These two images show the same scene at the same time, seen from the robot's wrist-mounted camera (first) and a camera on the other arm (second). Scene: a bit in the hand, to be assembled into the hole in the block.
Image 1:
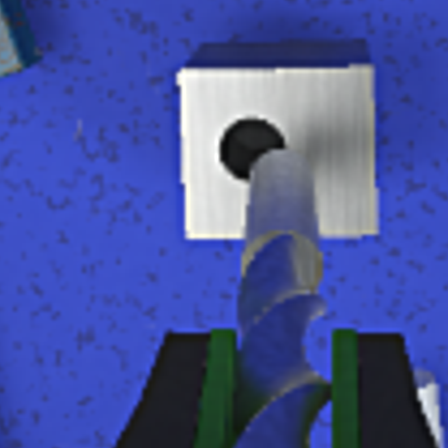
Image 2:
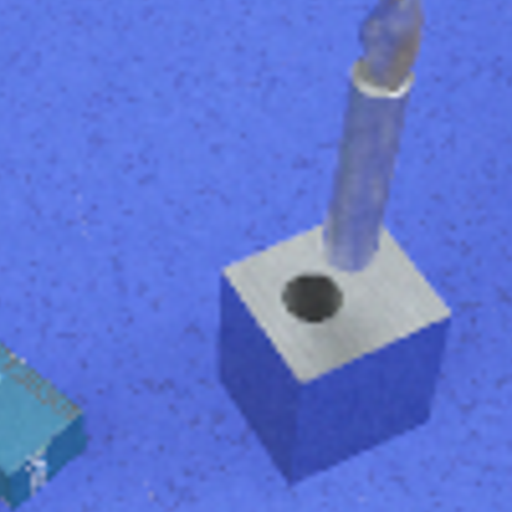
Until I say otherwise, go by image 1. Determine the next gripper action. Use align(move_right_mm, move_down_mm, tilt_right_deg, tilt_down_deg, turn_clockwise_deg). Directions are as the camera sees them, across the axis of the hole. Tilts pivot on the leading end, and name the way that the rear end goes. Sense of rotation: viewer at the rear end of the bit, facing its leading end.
align(-4.6, -1.6, -2, 0, 0)
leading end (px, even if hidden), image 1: (281, 178)
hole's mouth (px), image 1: (252, 150)
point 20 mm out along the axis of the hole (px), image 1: (243, 181)
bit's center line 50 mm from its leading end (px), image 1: (282, 293)
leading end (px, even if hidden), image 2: (348, 253)
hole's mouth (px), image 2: (312, 297)
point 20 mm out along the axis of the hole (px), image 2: (320, 222)
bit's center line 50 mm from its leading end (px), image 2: (390, 33)
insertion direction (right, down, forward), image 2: [0.09, 0.57, 0.82]
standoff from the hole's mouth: 11.1 mm
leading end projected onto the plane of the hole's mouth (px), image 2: (342, 294)
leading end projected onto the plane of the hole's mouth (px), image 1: (284, 161)

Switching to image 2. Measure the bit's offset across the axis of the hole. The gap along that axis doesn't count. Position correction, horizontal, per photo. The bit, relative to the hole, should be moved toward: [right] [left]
Left

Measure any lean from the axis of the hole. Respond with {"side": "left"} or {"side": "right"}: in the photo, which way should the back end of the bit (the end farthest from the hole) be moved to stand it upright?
{"side": "left"}

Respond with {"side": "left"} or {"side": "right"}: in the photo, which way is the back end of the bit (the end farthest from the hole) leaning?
{"side": "right"}

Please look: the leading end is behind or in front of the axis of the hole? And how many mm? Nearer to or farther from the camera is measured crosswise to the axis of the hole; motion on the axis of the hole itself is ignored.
behind, 1.3 mm

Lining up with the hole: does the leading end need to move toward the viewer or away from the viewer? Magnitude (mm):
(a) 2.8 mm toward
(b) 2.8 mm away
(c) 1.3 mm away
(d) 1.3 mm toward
d
